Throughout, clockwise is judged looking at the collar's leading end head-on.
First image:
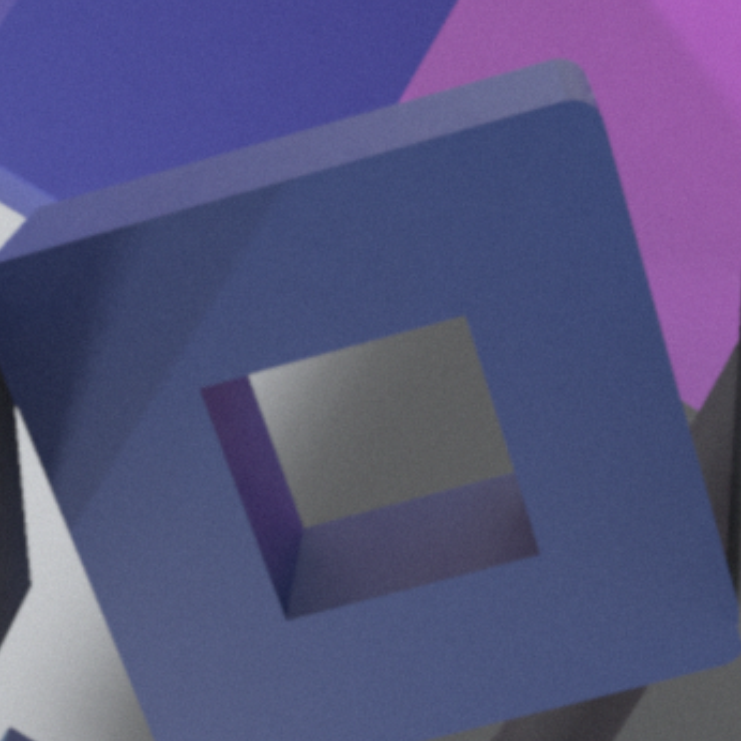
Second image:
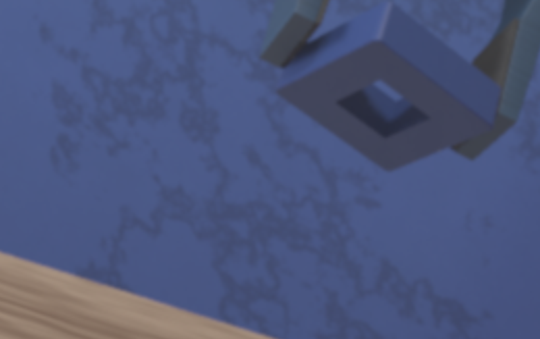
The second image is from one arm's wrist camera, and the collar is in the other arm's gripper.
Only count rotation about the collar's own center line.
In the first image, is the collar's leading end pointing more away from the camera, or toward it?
away

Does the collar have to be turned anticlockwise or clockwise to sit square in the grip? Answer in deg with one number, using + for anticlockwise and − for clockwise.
+16
